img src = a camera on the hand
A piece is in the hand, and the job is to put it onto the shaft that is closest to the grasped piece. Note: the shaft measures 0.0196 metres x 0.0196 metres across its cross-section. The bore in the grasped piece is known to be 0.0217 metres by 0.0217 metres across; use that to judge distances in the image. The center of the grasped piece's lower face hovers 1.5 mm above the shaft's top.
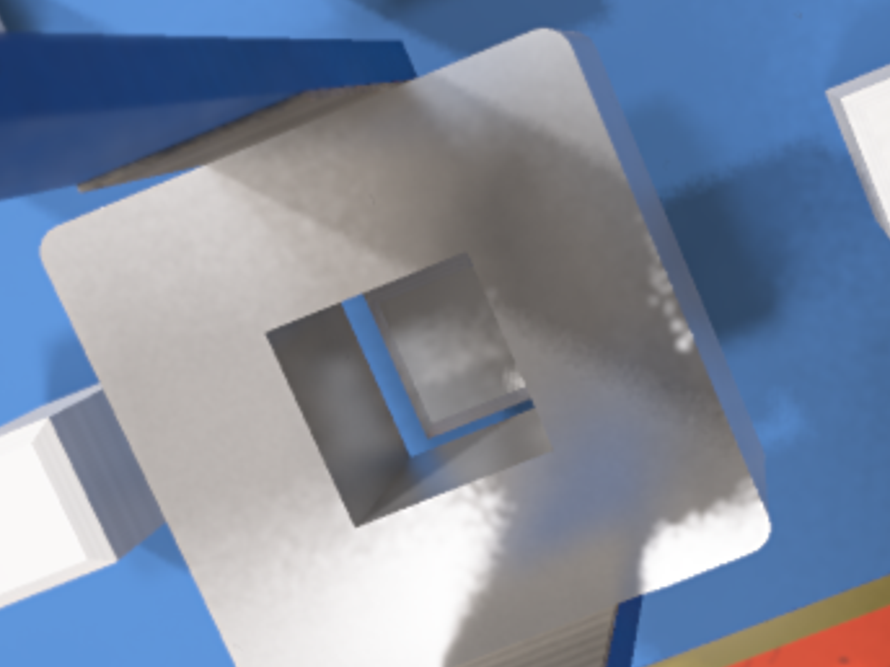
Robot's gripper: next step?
It's lined up and straight, so slide it straight on.
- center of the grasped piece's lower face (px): [458, 340]
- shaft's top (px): [465, 339]
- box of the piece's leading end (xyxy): [137, 23, 771, 637]
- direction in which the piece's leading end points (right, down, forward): [0.00, -0.12, 0.99]
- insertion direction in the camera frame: [0.01, -0.12, 0.99]
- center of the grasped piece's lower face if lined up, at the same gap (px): [462, 343]
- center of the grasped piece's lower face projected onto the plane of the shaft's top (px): [461, 336]
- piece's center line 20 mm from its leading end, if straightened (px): [411, 387]
